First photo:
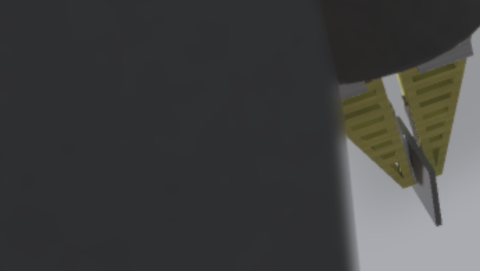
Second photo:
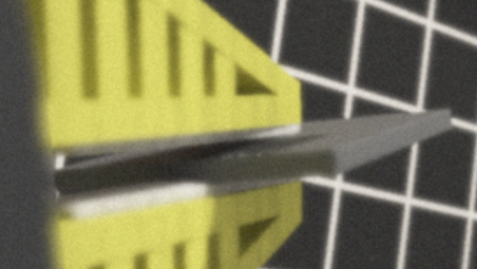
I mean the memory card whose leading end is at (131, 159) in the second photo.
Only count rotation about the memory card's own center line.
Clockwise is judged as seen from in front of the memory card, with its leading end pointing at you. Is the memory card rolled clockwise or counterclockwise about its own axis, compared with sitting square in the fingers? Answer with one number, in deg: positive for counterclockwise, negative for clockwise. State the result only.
-6
